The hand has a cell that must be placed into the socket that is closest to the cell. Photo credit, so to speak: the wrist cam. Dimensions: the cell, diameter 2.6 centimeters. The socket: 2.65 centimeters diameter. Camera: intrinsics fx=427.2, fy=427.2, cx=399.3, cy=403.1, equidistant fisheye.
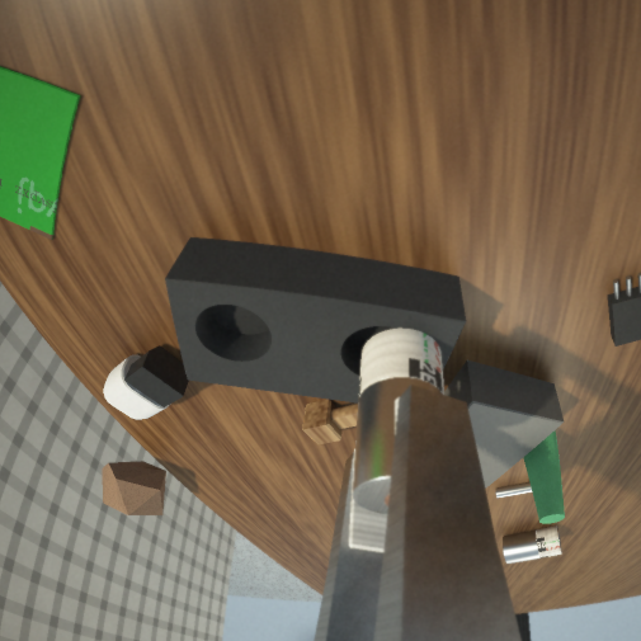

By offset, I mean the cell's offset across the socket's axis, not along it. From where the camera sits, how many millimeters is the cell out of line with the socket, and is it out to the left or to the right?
6.7 mm, to the right
